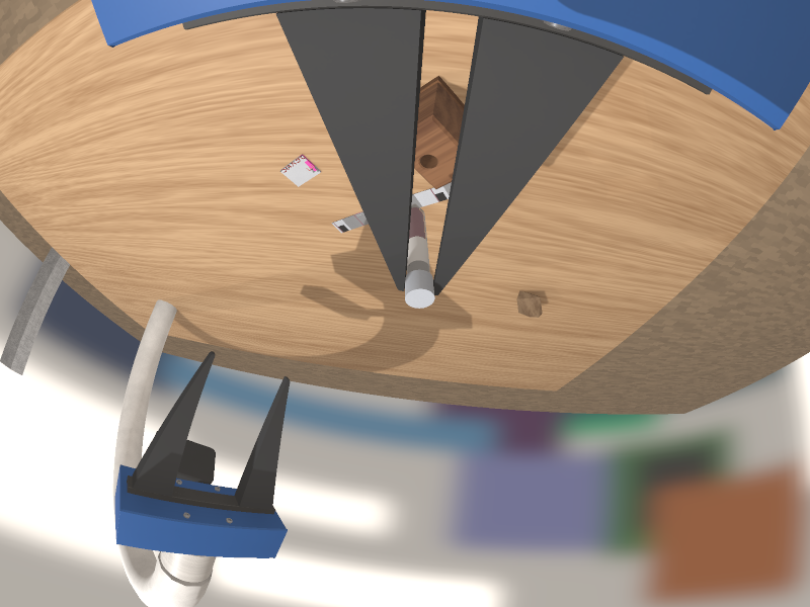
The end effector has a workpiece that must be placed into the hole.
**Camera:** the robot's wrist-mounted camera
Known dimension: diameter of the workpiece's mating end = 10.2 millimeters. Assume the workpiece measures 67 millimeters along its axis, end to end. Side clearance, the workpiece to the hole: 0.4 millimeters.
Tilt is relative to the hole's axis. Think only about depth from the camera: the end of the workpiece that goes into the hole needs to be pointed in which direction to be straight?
Toward the camera
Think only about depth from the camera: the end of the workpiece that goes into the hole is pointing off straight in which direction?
Away from the camera
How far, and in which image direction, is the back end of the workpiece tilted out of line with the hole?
7° to the right
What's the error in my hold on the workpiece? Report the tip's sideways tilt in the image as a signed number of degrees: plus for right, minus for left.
-7°
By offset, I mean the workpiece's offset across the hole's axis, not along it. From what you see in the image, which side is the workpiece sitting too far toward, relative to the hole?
The left
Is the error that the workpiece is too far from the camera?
Yes
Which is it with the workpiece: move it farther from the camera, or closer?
Move it closer to the camera, 1.4 mm.
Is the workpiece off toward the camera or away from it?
away
